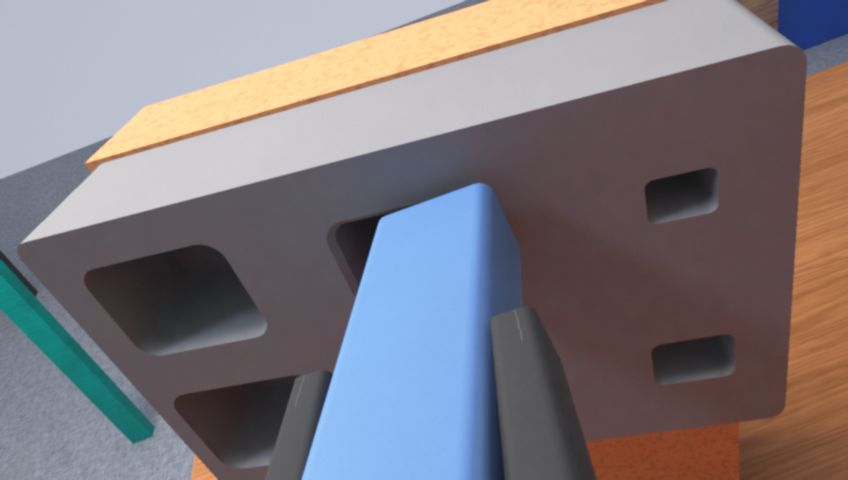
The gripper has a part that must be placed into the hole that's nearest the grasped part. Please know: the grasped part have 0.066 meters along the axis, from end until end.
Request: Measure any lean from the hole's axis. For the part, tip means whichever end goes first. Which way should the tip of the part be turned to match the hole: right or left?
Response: Left
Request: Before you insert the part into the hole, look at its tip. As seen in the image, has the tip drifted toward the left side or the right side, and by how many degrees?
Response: The right side, 2 degrees
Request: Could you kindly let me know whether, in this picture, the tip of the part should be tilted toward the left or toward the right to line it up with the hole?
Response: The tip should be tilted toward the left.
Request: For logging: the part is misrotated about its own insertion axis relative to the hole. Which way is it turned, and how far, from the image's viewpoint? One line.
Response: counterclockwise 8 degrees
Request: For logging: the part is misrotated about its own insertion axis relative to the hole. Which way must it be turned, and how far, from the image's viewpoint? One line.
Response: clockwise 8 degrees
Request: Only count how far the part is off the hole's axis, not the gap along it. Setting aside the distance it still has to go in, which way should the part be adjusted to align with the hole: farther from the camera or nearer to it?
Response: Farther
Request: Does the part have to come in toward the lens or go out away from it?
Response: out
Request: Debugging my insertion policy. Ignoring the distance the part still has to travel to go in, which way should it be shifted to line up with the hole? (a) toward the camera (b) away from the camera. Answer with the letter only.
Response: b
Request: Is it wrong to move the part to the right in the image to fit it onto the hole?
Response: Yes
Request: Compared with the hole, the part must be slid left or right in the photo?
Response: Left
